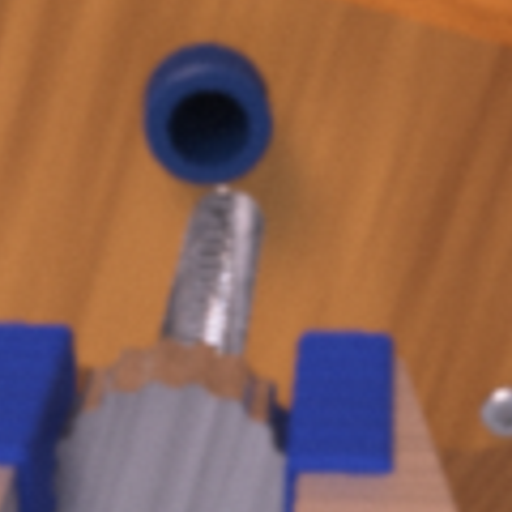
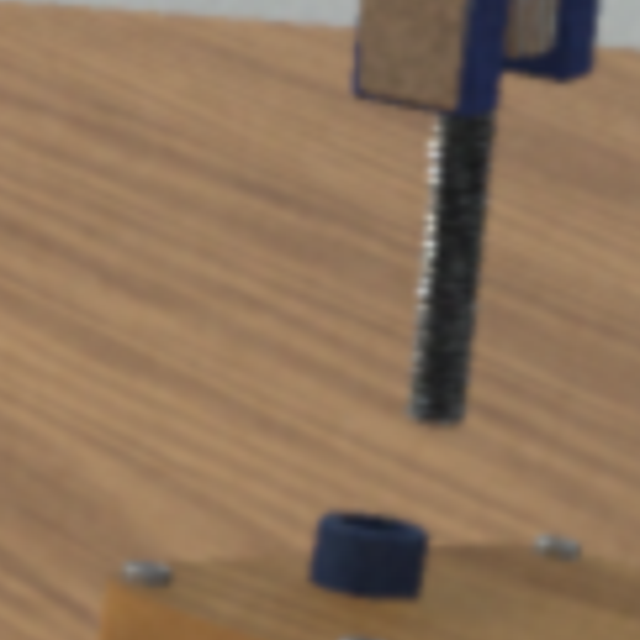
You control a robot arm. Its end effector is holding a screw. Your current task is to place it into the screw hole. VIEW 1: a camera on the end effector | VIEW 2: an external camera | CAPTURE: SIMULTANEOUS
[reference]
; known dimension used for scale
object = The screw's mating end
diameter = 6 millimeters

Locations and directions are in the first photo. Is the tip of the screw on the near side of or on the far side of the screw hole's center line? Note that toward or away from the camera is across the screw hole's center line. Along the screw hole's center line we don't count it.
far side
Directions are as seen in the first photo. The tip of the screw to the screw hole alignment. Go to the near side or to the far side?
near side
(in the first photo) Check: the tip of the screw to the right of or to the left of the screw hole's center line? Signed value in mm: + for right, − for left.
0.7
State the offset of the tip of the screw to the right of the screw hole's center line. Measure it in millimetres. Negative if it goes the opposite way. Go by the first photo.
0.7
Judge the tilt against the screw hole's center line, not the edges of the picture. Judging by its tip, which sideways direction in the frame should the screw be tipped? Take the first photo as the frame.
Left
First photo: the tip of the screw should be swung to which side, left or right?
left
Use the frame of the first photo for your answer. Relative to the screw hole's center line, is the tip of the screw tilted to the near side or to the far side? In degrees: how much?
2° to the far side
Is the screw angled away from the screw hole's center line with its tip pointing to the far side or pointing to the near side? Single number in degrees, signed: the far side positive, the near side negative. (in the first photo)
2
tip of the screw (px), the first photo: x=227, y=222
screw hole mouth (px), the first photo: x=208, y=128
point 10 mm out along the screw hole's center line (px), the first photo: x=212, y=171
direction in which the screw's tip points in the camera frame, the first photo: [0.00, -0.38, 0.92]
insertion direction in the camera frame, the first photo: [-0.11, -0.40, 0.91]
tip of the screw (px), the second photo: x=435, y=419
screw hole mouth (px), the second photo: x=374, y=523
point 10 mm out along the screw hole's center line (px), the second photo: x=391, y=422
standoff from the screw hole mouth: 11.1 mm
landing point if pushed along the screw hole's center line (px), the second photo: x=416, y=532
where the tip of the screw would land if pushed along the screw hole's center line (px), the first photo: x=221, y=171
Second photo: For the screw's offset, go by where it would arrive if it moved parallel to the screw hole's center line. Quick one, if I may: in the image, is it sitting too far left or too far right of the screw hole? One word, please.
right
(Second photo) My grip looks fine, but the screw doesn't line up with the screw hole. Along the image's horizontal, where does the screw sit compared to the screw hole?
To the right of it.
